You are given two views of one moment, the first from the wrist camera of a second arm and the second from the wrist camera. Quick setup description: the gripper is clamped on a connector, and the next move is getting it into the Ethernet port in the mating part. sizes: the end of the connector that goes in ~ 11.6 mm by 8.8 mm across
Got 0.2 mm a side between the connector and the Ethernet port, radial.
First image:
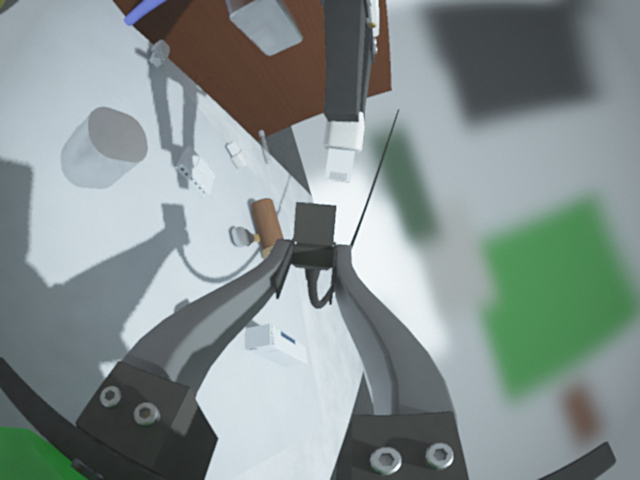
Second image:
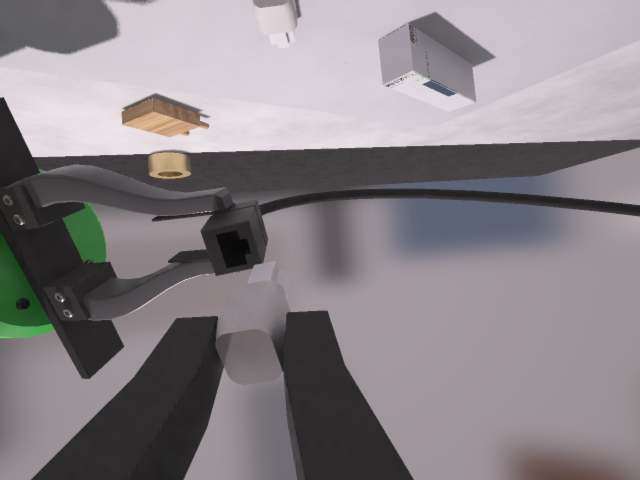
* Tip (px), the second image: (270, 279)
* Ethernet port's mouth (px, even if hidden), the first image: (317, 203)

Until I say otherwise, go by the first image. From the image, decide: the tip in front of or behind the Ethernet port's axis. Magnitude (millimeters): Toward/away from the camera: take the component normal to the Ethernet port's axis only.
Behind, 11.3 mm

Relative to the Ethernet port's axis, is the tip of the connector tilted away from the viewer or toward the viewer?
Away

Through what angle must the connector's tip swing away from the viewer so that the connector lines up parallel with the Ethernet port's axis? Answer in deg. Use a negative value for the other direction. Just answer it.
-5
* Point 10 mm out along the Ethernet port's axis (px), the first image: (319, 180)
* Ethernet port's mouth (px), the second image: (231, 249)
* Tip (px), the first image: (337, 181)
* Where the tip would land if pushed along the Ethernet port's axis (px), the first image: (335, 205)
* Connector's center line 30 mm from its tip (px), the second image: (251, 349)

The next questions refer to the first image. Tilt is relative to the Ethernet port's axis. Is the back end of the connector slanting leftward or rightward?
It slants rightward.
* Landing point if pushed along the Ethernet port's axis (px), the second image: (273, 262)
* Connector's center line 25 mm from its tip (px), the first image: (344, 129)
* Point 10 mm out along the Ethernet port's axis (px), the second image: (226, 262)

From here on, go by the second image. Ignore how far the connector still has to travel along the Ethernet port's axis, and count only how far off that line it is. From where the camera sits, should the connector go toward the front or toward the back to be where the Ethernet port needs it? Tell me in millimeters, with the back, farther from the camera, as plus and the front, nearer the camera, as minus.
-0.8 mm
